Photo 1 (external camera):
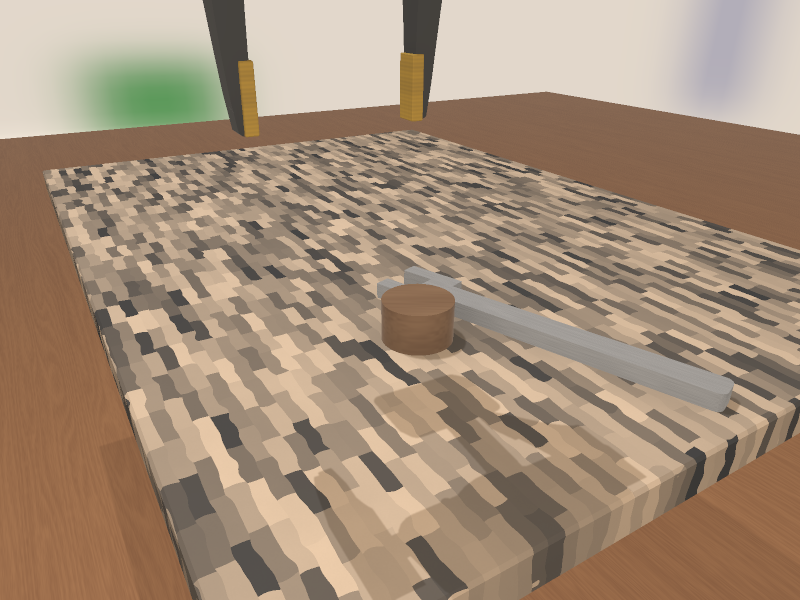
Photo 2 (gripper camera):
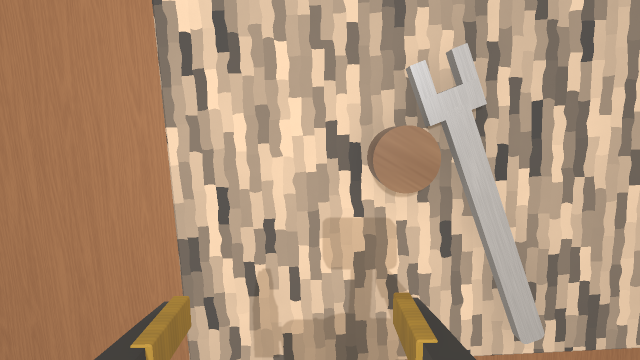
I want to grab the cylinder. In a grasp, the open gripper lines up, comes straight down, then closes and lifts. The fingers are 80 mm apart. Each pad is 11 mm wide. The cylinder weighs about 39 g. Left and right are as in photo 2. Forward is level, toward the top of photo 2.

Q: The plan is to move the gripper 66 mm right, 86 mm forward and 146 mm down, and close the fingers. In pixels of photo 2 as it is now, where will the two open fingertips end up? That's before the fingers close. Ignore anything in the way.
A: (336, 111) and (437, 110)

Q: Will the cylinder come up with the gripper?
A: No.
